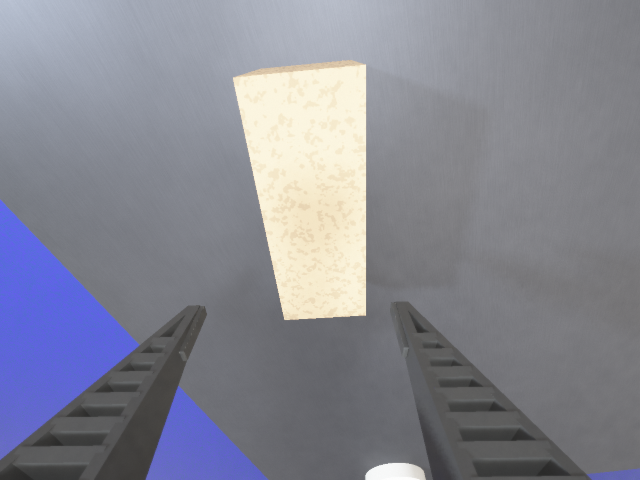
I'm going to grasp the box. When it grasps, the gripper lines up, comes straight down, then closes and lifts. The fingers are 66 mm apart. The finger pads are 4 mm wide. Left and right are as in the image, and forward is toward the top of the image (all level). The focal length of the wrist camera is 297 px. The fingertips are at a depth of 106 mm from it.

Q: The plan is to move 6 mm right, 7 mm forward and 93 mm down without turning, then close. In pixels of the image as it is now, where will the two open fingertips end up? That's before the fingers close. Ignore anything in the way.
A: [262, 189] and [370, 186]

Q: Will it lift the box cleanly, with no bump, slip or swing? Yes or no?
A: Yes
